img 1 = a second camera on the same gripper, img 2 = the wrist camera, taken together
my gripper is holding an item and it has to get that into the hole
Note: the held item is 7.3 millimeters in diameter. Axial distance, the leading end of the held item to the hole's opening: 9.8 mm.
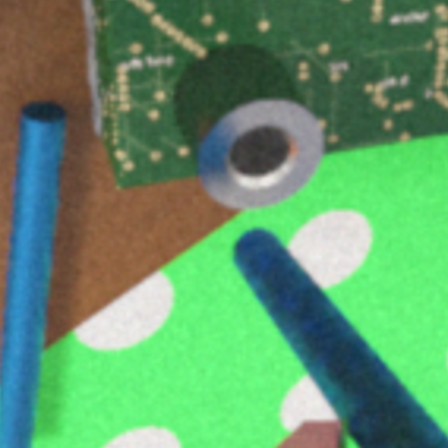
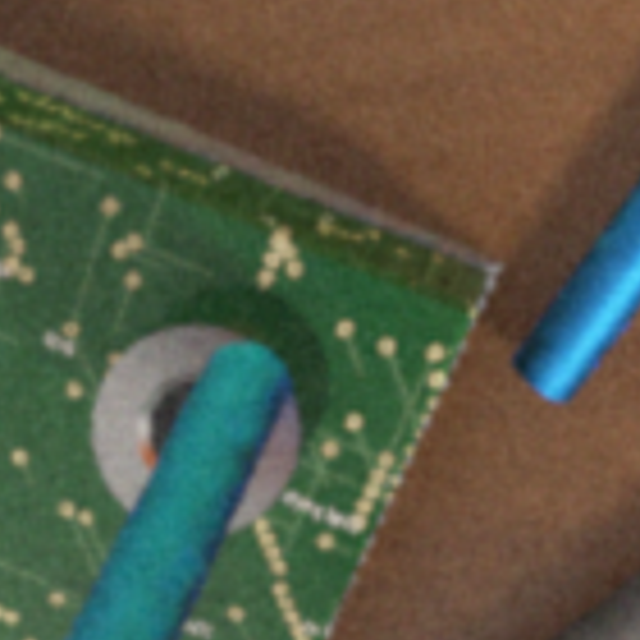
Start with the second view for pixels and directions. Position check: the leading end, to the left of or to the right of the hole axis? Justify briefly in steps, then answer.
Leading end at (246, 382), hole at (194, 434)
Gap along the axis ≈ 9.8 mm
Pushed straight in, it lands at (268, 352)
Its miss has a component of 67.5 px right
Scale that way ≈ 11.32 px/mm
Offset = 67.5 / 11.32 = 6.0 mm
Final answer: right

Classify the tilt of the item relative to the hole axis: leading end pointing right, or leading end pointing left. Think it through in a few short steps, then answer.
Leading end at (246, 382)
20 mm back along its center line: (168, 544)
If it were straight, that would be at (191, 456)
The difference has a component of 20.2 px left
At about 13.45 px/mm, that's 20.2 / 13.45 = 1.5 mm
Its rear end leans asin(1.5 / 20) = 4° that way, so its leading end points right
Final answer: right

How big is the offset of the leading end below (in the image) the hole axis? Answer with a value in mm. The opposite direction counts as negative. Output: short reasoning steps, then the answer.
Leading end at (246, 382), hole at (194, 434)
Gap along the axis ≈ 9.8 mm
Pushed straight in, it lands at (268, 352)
Its miss has a component of 88.9 px toward the top of the picture
Scale that way ≈ 11.69 px/mm
Offset = 88.9 / 11.69 = 7.6 mm
Final answer: -7.6

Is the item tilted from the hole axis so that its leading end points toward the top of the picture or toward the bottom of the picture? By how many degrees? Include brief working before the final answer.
Leading end at (246, 382)
20 mm back along its center line: (168, 544)
If it were straight, that would be at (191, 456)
The difference has a component of 96.8 px toward the bottom of the picture
At about 13.47 px/mm, that's 96.8 / 13.47 = 7.2 mm
Its rear end leans asin(7.2 / 20) = 21° that way, so its leading end points toward the top of the picture
Final answer: up, 21 degrees

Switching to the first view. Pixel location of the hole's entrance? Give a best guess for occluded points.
(262, 156)

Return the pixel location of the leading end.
(257, 252)

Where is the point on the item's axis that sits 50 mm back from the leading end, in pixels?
(372, 404)

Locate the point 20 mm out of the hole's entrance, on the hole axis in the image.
(305, 241)

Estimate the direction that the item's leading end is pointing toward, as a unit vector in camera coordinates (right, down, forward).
[-0.30, -0.16, 0.94]

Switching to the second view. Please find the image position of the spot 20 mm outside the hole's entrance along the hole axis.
(138, 506)

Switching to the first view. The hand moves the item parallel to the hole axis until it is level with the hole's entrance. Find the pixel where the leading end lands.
(238, 210)
